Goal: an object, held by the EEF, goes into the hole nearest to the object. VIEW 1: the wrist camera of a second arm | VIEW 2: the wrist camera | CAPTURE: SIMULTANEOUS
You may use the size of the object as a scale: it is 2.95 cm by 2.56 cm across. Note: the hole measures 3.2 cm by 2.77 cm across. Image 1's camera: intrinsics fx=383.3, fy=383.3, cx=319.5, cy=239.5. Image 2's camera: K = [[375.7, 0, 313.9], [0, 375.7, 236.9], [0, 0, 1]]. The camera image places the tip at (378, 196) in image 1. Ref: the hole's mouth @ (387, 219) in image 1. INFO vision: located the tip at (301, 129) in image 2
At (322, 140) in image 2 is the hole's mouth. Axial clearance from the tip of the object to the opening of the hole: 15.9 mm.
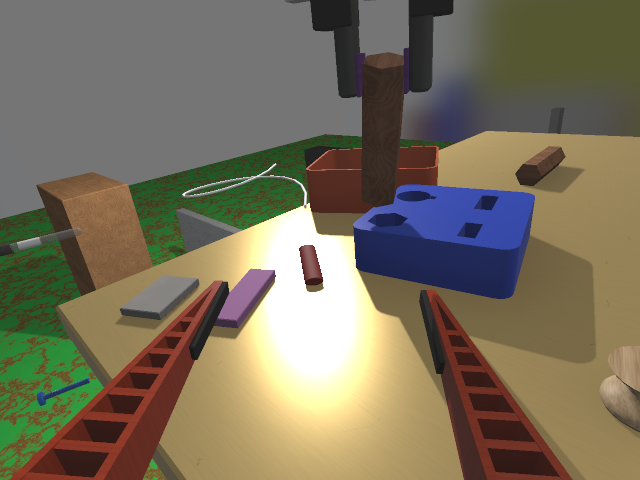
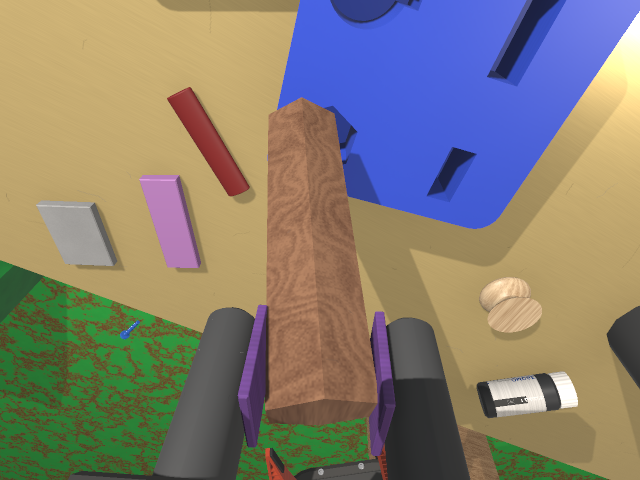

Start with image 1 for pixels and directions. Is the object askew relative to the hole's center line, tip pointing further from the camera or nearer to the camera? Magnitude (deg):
19° further

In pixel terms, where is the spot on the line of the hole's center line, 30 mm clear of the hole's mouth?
(386, 183)

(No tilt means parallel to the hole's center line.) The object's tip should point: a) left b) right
b

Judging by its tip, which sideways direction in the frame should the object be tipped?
Right

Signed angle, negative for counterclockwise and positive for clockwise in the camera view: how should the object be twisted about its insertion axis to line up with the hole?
14°

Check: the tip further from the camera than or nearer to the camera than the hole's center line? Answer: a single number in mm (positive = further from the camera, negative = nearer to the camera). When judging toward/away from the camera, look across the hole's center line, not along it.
11.5

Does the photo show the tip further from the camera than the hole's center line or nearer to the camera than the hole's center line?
further

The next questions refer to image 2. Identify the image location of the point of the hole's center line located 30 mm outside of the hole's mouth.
(320, 169)

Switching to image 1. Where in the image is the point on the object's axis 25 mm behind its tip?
(380, 170)

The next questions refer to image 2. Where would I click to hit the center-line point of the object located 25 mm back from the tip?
(304, 173)

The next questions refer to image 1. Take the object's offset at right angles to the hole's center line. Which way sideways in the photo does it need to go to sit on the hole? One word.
right

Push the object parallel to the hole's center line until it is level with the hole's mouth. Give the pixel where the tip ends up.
(379, 214)

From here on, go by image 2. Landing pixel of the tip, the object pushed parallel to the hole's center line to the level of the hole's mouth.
(304, 116)

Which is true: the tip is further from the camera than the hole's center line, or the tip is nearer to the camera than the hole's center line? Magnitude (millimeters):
9.3 mm nearer

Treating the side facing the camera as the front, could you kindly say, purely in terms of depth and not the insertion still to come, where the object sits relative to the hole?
In front of it
